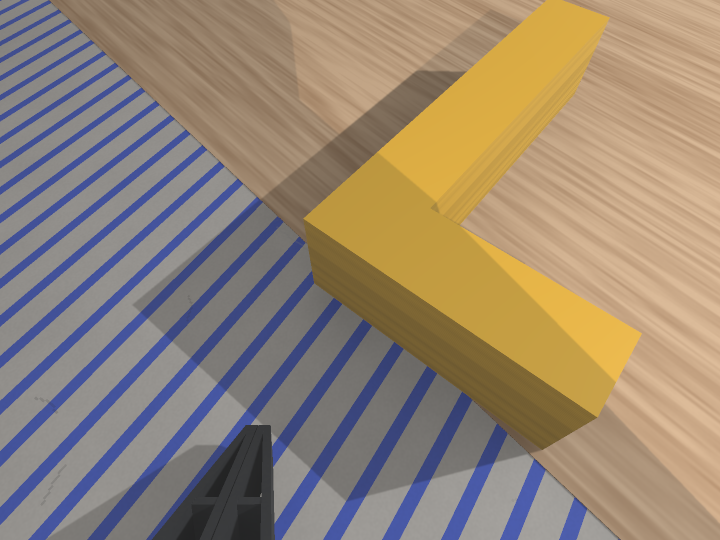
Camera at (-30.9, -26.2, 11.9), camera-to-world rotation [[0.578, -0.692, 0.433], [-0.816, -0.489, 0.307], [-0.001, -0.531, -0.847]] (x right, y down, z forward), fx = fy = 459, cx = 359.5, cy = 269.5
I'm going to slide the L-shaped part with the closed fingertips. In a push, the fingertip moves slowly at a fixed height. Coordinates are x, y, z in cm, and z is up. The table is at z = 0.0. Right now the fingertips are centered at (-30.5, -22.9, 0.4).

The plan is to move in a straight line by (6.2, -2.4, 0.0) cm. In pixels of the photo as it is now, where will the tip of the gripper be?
(472, 309)

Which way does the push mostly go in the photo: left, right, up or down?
right

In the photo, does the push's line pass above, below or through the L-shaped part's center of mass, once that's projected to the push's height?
Below it

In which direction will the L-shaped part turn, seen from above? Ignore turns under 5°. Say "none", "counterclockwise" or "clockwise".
counterclockwise
